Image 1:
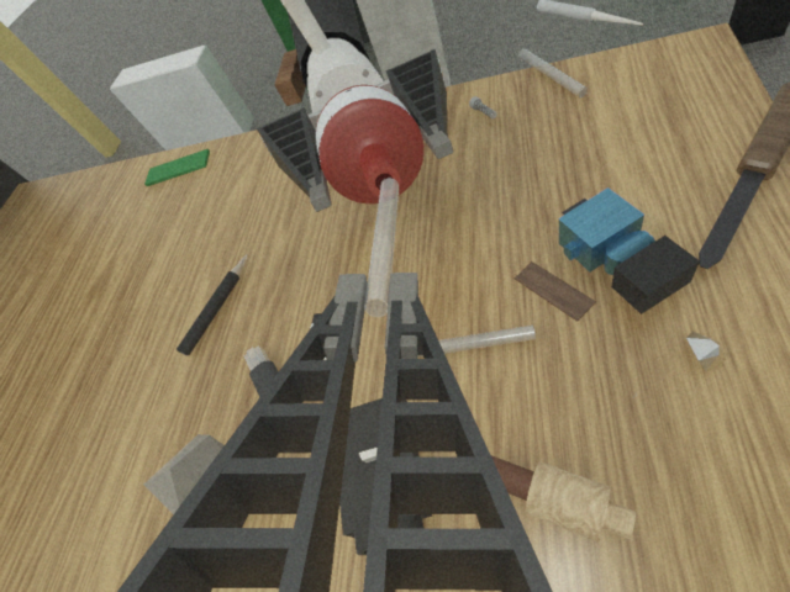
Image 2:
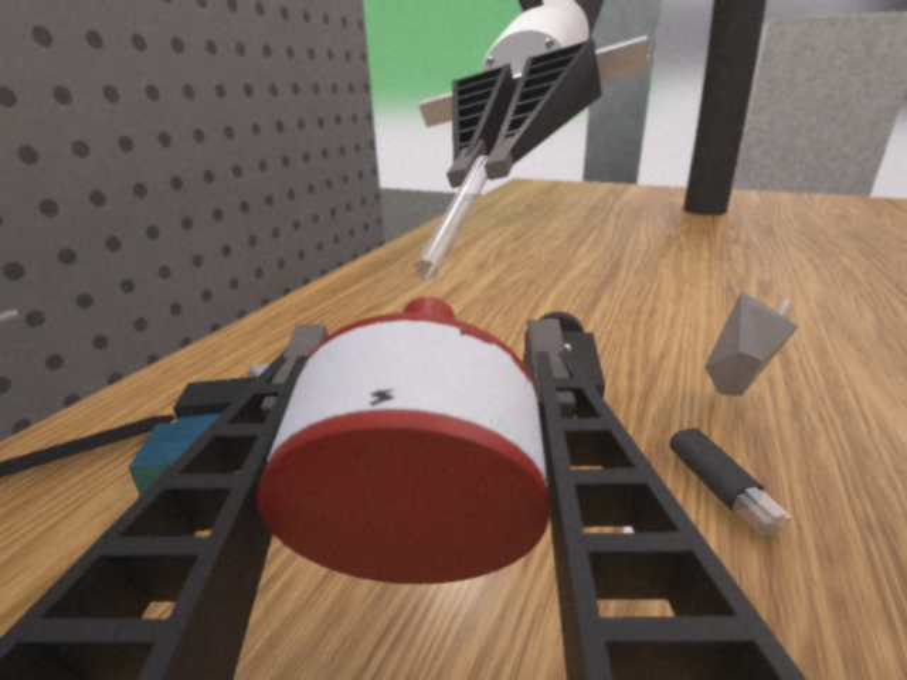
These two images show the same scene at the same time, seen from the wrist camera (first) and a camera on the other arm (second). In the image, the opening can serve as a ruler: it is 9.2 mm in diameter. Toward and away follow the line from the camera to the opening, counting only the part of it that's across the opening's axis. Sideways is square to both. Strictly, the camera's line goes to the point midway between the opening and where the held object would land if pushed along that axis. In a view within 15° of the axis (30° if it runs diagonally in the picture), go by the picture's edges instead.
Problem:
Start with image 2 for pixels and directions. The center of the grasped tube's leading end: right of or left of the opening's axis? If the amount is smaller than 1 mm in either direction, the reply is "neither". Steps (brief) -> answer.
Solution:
Tip at [426, 270], opening at [428, 318]
Gap along the axis ≈ 17.6 mm
Pushed straight in, it lands at [421, 303]
Its miss has a component of 8.6 px left
Scale that way ≈ 3.42 px/mm
Offset = 8.6 / 3.42 = 2.5 mm
Answer: left
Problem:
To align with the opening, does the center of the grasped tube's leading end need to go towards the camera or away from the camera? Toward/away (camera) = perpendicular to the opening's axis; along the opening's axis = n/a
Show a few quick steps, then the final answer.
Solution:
Image 2: tip at [426, 270], opening at [428, 318]
Image 1: tip at [390, 186], opening at [384, 182]
Let g be the gap along the axis, d the offset away from image 2's camera, and s the offset to the right in image 2
s ≈ -2.5 mm
In image 2 it looks 15.0 mm out along the axis: 0.62 g - 0.79 d - 0.01 s = 15.0
In image 1 it looks 2.7 mm out along the axis: 0.43 g + 0.89 d + 0.16 s = 2.7
Solving: g = 17.7 mm, d = -5.1 mm
Answer: away
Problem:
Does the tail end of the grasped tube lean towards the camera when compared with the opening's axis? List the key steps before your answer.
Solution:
Tip at [426, 270]
50 mm back along its center line: [466, 197]
If it were straight, that would be at [435, 200]
The difference has a component of 9.7 px towards the camera
At about 2.43 px/mm, that's 9.7 / 2.43 = 4.0 mm
Its tail end leans asin(4.0 / 50) = 5° that way, so its tip points away from the camera
Answer: yes
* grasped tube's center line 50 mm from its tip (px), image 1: [382, 252]
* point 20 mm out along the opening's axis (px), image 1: [392, 200]
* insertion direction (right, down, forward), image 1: [-0.22, -0.62, 0.76]
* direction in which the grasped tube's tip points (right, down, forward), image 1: [0.02, -0.67, 0.74]
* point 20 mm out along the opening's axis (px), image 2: [432, 280]
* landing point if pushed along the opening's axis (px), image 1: [383, 170]
